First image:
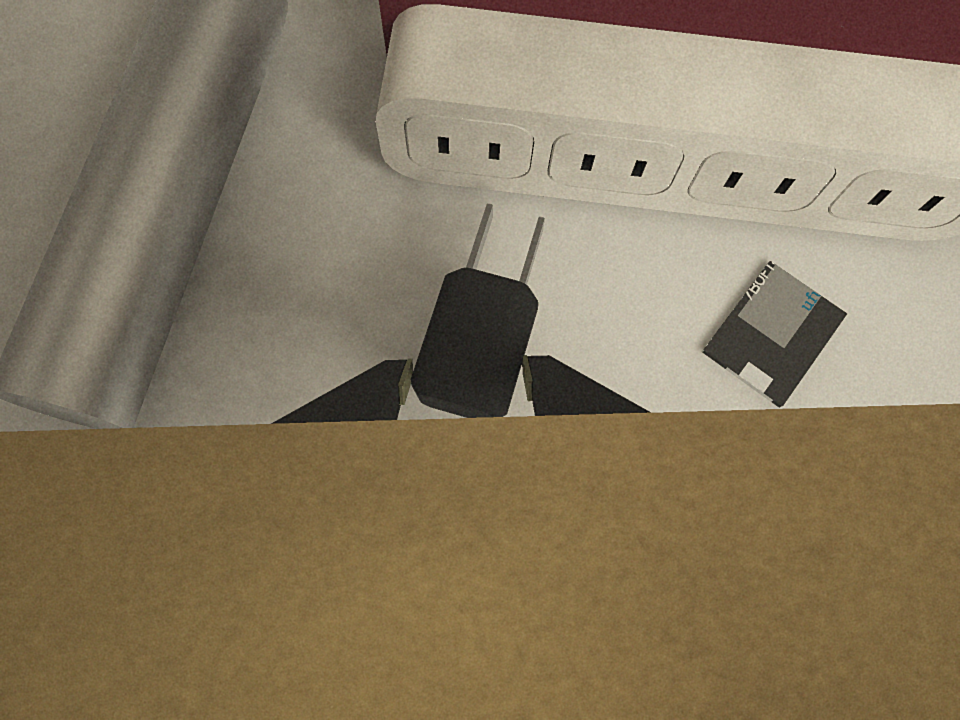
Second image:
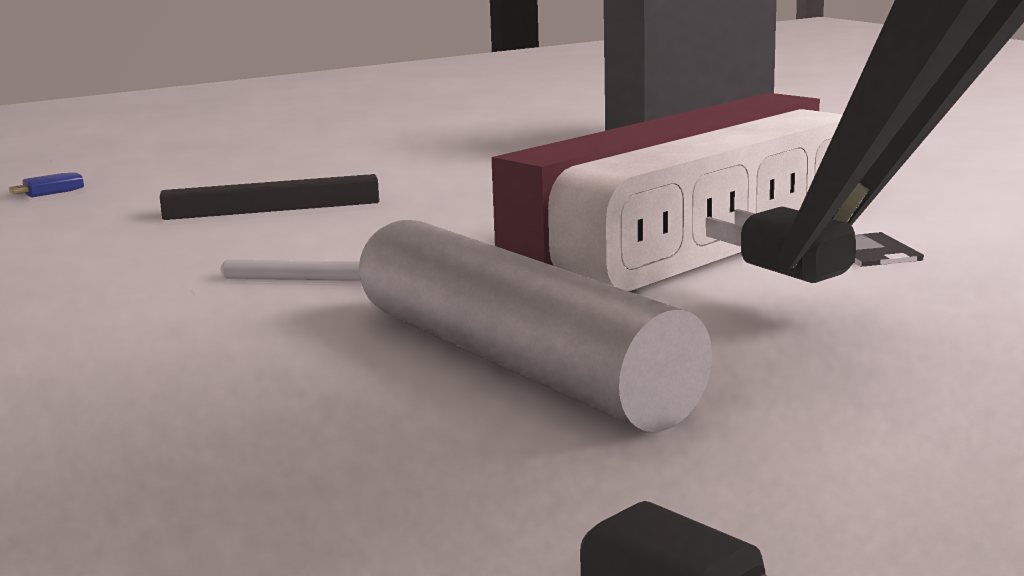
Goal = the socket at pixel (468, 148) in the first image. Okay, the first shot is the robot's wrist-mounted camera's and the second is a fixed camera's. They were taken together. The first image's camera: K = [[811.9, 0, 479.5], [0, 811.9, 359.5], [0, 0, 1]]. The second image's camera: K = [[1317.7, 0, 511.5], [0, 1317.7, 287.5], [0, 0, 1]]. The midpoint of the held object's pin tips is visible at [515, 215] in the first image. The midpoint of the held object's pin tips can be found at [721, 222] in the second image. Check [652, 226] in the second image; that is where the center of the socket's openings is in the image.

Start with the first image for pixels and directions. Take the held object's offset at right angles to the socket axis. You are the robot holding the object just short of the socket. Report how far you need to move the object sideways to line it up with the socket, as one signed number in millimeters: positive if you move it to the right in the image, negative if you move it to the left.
-13.5 mm
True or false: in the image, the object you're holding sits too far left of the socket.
False
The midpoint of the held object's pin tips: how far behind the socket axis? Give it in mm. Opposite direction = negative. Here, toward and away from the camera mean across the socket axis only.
-2.1
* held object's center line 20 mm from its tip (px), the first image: [492, 290]
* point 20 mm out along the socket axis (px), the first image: [458, 220]
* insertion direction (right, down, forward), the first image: [0.12, -0.95, 0.29]
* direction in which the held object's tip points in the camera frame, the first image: [0.28, -0.92, 0.28]
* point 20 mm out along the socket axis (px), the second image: [700, 236]
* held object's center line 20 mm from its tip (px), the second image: [764, 234]
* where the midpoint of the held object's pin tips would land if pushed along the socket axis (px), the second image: [679, 213]
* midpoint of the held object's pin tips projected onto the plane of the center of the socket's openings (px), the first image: [523, 151]
